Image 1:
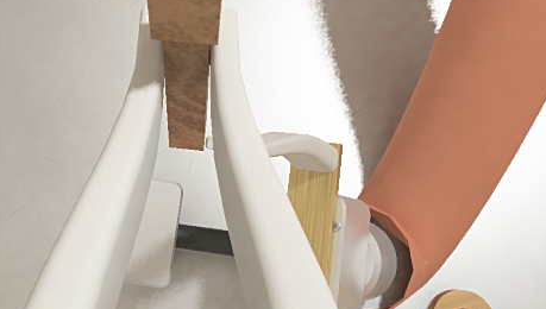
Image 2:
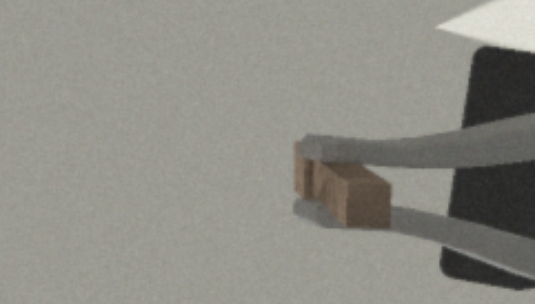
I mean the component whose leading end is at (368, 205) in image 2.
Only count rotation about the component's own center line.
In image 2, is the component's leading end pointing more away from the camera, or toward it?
toward
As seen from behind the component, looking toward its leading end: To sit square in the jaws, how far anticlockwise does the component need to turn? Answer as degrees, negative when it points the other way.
5
